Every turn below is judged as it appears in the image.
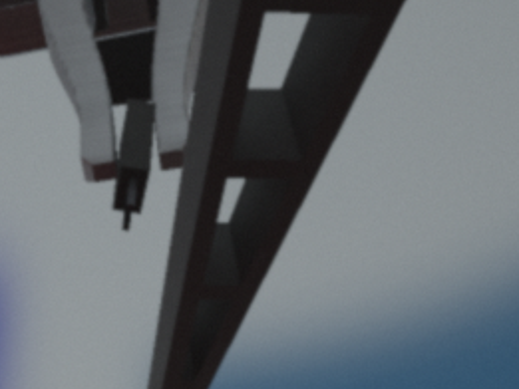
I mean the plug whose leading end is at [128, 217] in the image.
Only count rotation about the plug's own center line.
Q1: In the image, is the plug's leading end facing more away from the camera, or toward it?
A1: toward

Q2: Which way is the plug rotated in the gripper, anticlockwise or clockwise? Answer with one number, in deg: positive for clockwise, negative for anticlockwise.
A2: +18

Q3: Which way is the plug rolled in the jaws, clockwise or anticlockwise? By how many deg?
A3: clockwise, 18 deg
